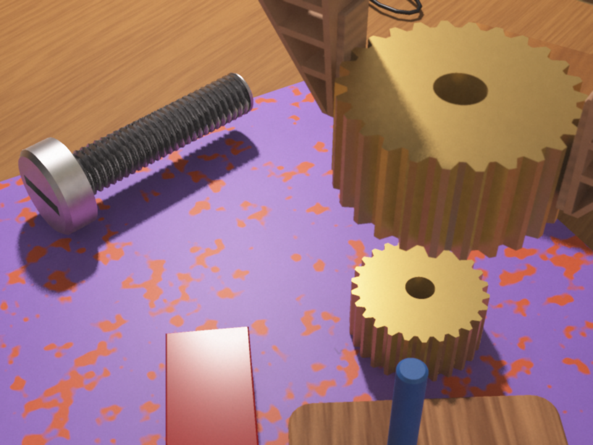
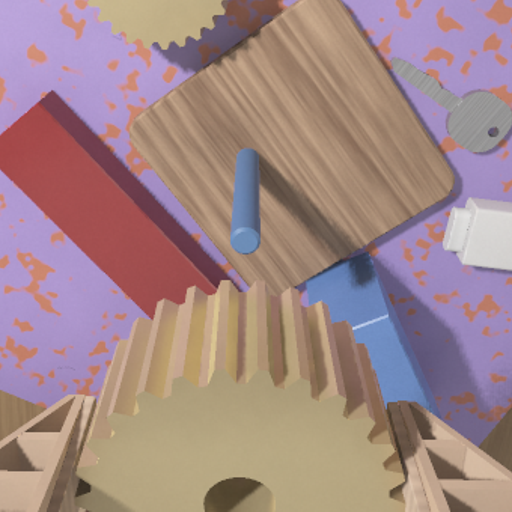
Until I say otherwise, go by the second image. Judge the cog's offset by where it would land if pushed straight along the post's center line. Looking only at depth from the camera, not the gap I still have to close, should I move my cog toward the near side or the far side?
Toward the far side.
